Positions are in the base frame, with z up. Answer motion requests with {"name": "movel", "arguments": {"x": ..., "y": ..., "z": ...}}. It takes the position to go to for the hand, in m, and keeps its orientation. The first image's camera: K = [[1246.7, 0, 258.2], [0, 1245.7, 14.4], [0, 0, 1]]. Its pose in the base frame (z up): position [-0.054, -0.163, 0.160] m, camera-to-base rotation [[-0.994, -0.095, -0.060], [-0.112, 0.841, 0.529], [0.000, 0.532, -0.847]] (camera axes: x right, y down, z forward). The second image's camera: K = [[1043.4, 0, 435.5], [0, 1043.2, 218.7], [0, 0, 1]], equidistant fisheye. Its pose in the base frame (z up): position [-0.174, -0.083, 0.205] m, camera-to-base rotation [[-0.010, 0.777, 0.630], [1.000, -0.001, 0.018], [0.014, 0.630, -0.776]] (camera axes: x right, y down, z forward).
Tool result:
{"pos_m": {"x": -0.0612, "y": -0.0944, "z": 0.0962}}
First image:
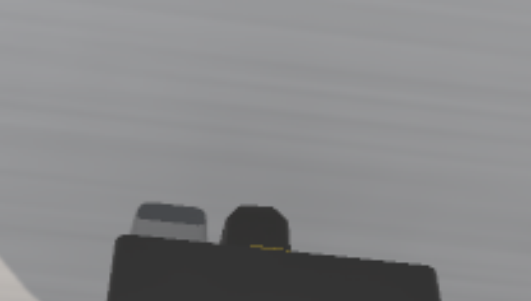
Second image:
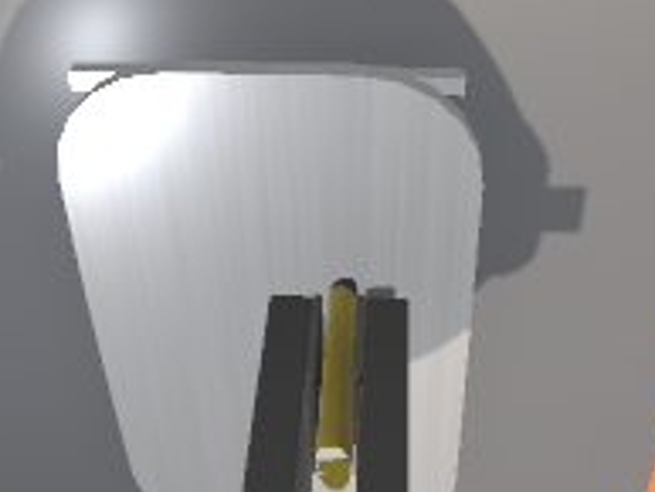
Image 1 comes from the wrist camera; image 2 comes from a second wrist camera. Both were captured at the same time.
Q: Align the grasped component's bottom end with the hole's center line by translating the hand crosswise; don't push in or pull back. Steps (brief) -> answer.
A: Now at {"x": -0.0612, "y": -0.0944, "z": 0.0962}
Move by {"x": 0.0069, "y": 0.0052, "z": 0.0000}
x: -0.0612 + 0.0069 = -0.0543
y: -0.0944 + 0.0052 = -0.0892
z: 0.0962 + 0.0000 = 0.0962
Answer: {"name": "movel", "arguments": {"x": -0.0543, "y": -0.0892, "z": 0.0962}}
